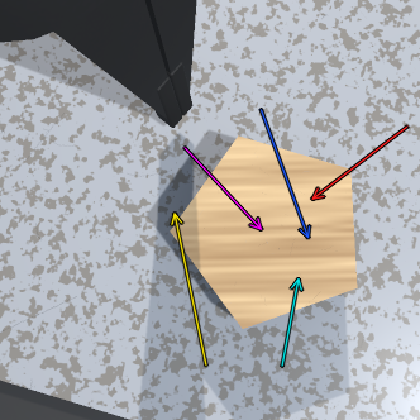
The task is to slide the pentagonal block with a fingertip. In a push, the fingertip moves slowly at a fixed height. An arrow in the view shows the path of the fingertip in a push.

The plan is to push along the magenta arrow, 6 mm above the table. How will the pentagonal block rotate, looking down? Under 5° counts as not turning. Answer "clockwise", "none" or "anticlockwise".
none
